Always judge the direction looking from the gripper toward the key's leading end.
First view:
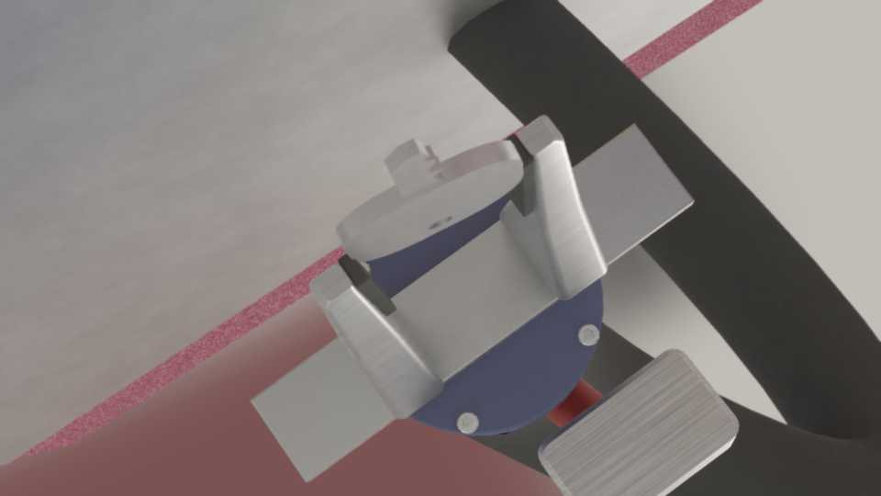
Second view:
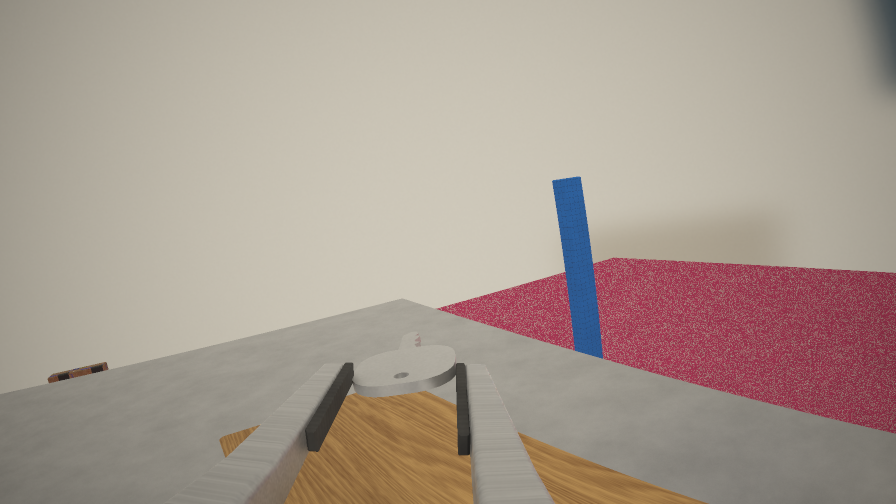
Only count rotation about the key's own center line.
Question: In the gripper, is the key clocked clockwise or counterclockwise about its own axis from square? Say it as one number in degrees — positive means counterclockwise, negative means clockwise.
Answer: 9

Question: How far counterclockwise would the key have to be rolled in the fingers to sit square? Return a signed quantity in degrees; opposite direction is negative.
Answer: -9
